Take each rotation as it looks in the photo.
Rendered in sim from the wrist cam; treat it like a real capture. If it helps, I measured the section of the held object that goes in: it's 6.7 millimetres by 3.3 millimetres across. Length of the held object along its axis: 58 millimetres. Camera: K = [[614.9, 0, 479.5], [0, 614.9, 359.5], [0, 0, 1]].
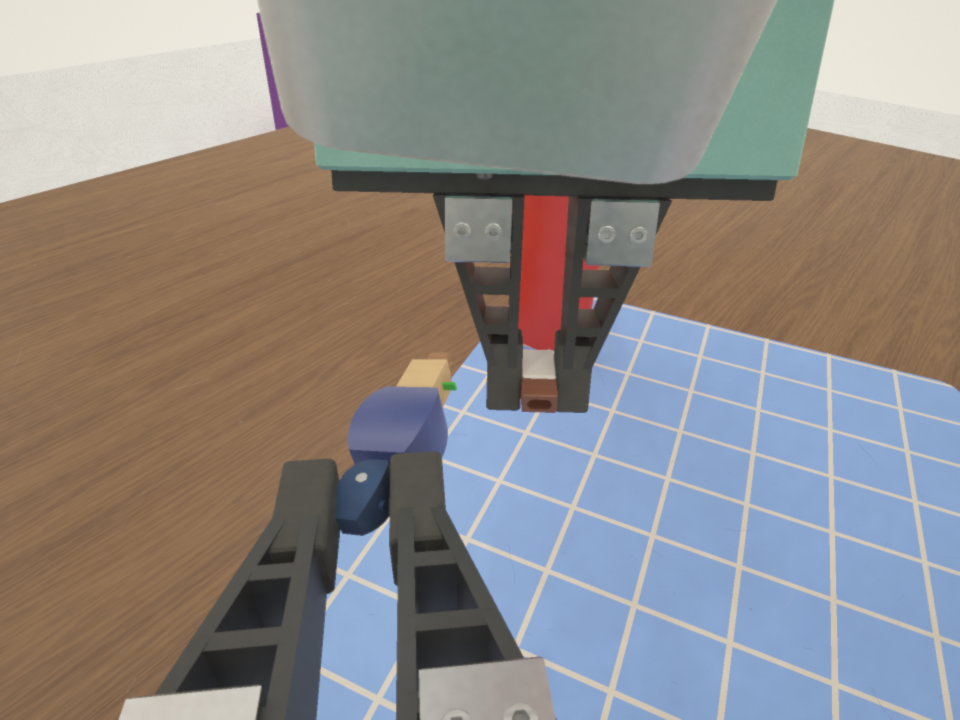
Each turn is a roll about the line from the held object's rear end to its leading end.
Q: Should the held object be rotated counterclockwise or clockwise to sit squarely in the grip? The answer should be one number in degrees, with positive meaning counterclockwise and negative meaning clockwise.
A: -11
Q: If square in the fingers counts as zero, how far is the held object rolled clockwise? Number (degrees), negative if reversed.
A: -11
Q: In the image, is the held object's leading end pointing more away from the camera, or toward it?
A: away
